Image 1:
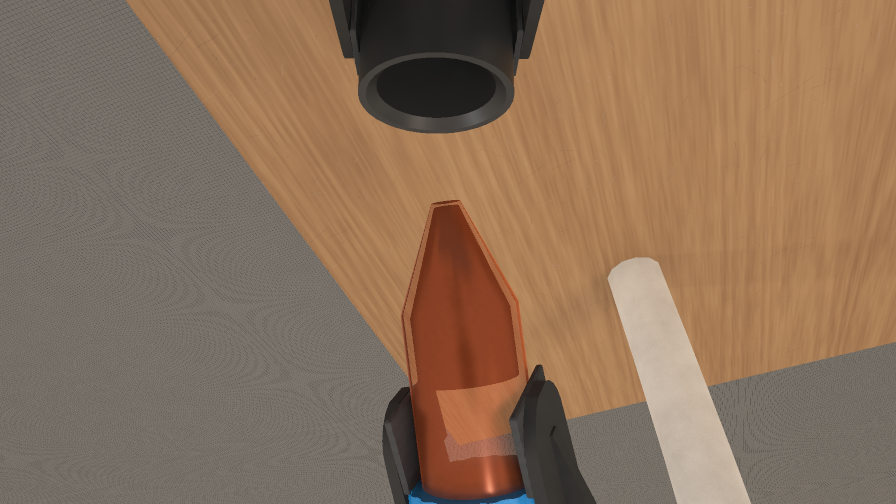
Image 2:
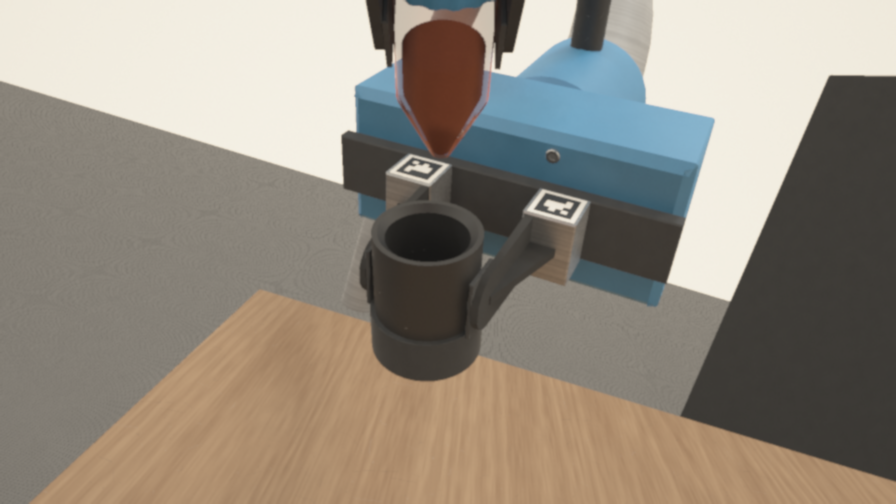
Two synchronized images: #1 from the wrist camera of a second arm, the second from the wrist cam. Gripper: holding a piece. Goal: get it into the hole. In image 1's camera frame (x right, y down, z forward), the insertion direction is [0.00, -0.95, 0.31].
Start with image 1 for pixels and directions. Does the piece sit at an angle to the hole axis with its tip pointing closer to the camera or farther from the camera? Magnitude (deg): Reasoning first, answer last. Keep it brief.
If it were straight, the piece would be seen about 68° from end-on
It's seen about 84° from end-on
Its rear end leans 84 - 68 = 16° farther from the camera, so its tip points closer to the camera
Final answer: 16° closer
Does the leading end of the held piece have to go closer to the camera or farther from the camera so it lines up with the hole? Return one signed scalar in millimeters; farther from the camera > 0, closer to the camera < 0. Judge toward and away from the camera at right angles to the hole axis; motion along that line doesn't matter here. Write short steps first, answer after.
Image 1: tip at (445, 202), hole at (436, 97)
Image 2: tip at (440, 150), hole at (427, 230)
Let g be the gap along the axis, d the offset away from image 1's camera, and s the offset to the right in image 1
s ≈ 1.8 mm
In image 1 it looks 18.7 mm out along the axis: 0.86 g + 0.5 d = 18.7
In image 2 it looks 20.4 mm out along the axis: 0.82 g - 0.52 d - 0.26 s = 20.4
Solving: g = 23.5 mm, d = -3.0 mm
Final answer: 3.0
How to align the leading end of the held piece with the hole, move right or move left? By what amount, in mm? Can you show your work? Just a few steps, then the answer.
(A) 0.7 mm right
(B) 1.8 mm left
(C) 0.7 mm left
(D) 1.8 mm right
Tip at (445, 202), hole at (436, 97)
Gap along the axis ≈ 23.6 mm
Pushed straight in, it lands at (445, 88)
Its miss has a component of 9.4 px right
Scale that way ≈ 5.1 px/mm
Offset = 9.4 / 5.1 = 1.8 mm
Final answer: B
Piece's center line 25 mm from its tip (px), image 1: (463, 338)
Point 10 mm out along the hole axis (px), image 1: (435, 143)
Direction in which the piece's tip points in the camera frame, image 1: [-0.13, -0.99, 0.03]
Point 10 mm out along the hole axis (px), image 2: (428, 200)
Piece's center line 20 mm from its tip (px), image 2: (442, 90)
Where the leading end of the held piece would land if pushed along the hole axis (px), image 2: (439, 226)
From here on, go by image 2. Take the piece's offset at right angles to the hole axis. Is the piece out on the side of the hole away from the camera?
Yes
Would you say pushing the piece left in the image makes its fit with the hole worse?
No
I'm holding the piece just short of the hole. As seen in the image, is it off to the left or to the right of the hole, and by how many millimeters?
To the right, 3.1 mm
